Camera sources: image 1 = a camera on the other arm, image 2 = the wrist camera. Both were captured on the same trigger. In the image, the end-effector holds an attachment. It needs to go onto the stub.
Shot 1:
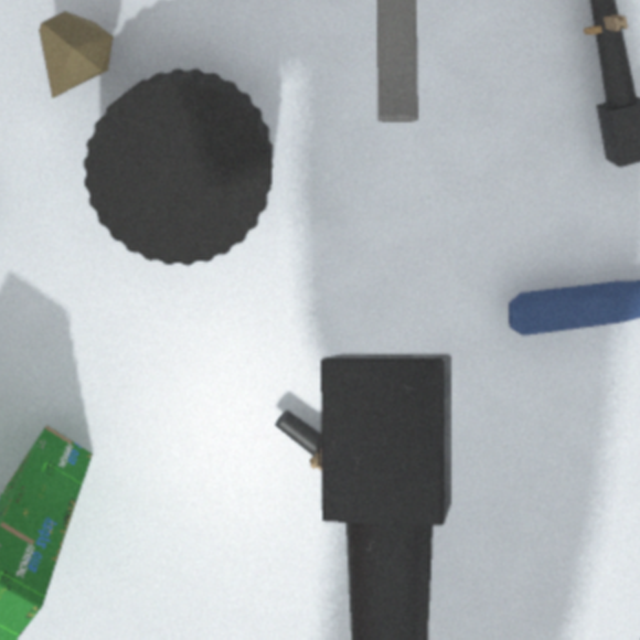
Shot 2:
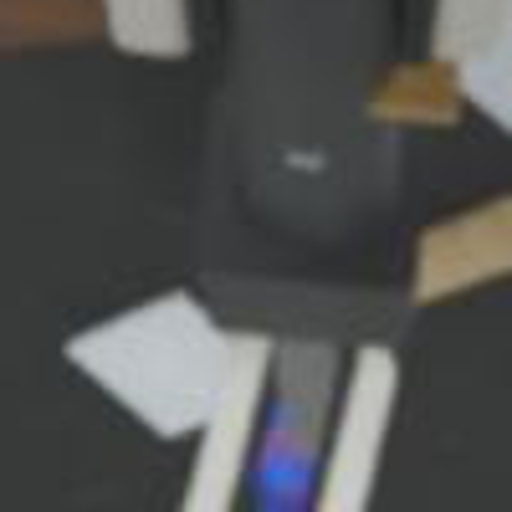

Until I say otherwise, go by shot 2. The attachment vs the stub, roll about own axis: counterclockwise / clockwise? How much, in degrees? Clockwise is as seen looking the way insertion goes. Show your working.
Across its leading end, its midline runs from [217, 247] to [415, 268]
Matched to the stub, that would run from [219, 234] to [413, 282]
So it's rolled about 8° counterclockwise
Answer: 8 deg counterclockwise

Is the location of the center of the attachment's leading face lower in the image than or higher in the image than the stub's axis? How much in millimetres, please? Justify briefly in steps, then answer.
Leading end at [316, 258], stub at [303, 335]
Gap along the axis ≈ 28.8 mm
Pushed straight on, it lands at [318, 338]
Its miss has a component of 3.2 px toward the bottom of the picture
Scale that way ≈ 11.74 px/mm
Offset = 3.2 / 11.74 = 0.3 mm
Answer: 0.3 mm lower
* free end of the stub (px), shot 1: [397, 119]
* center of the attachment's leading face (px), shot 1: [388, 356]
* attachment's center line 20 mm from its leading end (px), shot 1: [389, 519]
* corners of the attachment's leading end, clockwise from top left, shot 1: [318, 357], [341, 353], [452, 353], [443, 358]
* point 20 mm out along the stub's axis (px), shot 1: [398, 282]
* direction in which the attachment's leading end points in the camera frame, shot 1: [0.00, -0.99, 0.16]
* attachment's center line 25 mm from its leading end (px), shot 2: [314, 160]
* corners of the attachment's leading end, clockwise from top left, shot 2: [226, 164], [424, 184], [407, 353], [207, 332]
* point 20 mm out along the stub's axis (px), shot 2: [300, 282]
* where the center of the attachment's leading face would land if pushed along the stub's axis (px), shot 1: [387, 119]
